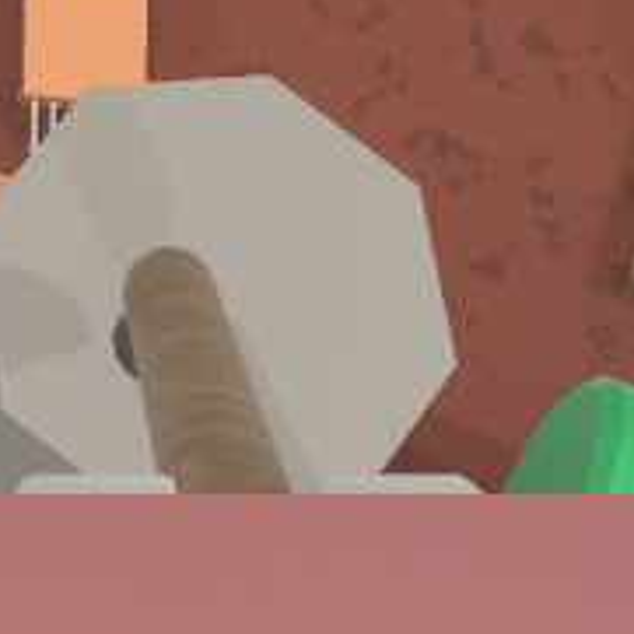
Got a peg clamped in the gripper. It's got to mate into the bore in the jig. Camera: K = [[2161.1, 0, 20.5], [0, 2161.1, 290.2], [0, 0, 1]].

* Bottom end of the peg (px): (169, 292)
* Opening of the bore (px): (159, 341)
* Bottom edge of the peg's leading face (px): (168, 336)
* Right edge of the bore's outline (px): (206, 343)
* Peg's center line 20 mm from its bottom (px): (186, 355)
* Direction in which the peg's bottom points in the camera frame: [0.00, -0.24, 0.97]
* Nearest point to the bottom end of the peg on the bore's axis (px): (178, 314)
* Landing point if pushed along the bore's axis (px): (150, 320)
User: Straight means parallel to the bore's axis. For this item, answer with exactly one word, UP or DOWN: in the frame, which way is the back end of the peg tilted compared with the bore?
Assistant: DOWN
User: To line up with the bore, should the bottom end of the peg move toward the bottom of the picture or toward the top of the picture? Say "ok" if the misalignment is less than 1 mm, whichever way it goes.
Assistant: Down
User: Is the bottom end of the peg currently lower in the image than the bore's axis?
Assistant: No
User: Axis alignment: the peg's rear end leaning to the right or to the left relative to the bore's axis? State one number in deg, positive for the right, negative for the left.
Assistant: -7
